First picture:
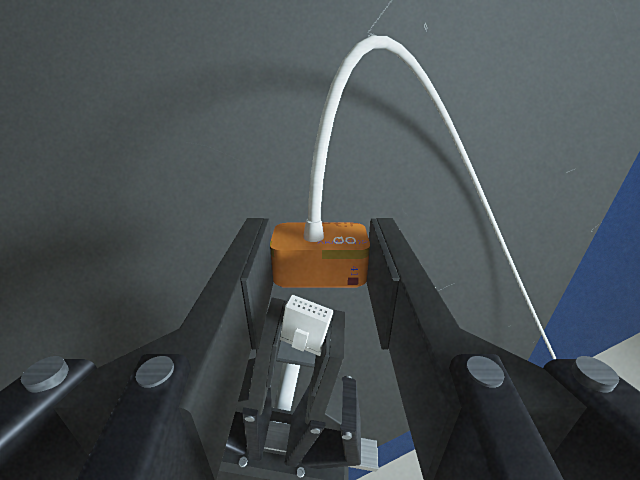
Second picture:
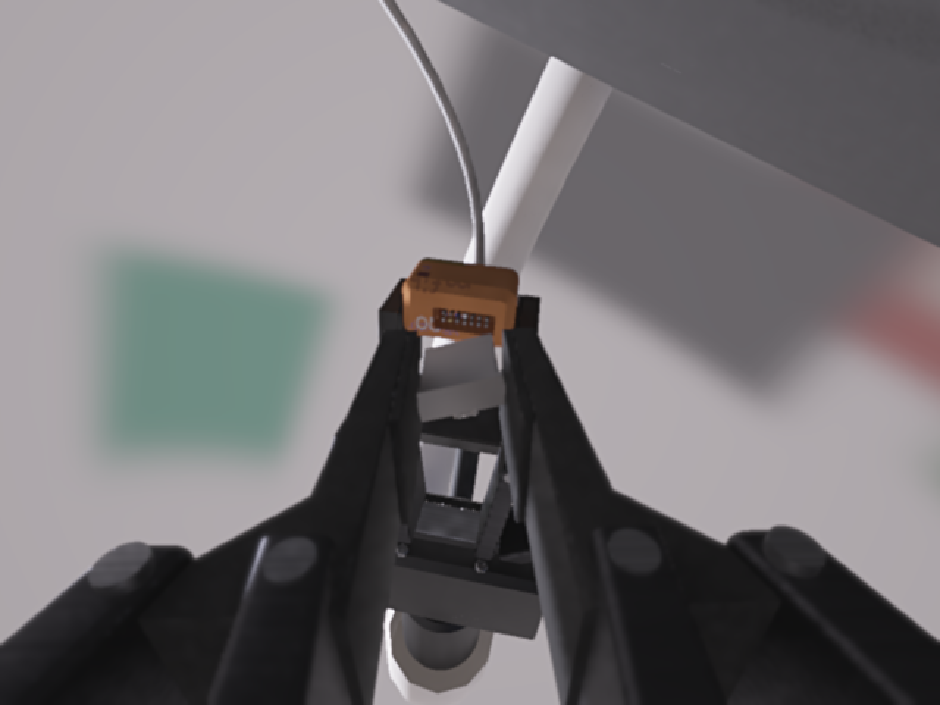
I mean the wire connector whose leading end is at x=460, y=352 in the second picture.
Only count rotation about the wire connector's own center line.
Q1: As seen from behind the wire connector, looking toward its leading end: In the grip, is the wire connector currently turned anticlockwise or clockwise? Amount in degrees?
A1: 13 deg anticlockwise
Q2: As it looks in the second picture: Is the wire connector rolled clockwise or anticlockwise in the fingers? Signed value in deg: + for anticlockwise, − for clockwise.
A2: 13
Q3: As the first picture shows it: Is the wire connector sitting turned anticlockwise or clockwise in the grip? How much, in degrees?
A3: 13 deg clockwise
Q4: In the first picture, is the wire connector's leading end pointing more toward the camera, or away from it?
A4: Toward
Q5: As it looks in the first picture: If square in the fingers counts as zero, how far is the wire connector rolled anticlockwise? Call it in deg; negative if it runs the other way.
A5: -13
